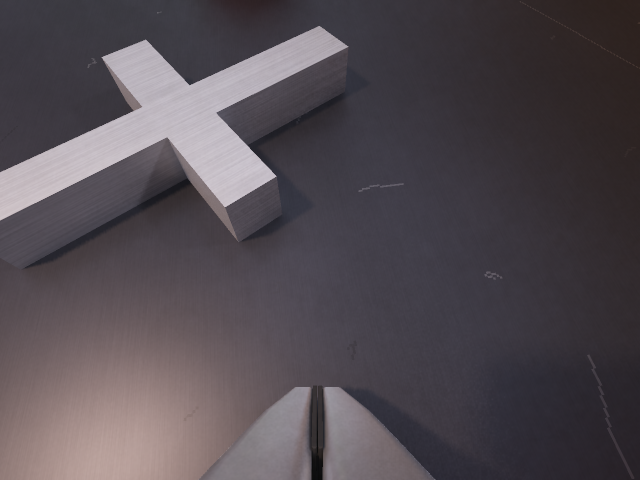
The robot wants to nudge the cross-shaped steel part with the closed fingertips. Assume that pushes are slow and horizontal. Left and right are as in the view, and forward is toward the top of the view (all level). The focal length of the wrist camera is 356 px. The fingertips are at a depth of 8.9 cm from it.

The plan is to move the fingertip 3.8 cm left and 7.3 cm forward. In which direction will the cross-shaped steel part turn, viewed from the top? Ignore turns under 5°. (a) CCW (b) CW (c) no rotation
c

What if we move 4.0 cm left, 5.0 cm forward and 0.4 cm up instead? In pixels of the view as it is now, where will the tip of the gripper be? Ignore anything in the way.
[189, 230]

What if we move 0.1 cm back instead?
[317, 416]
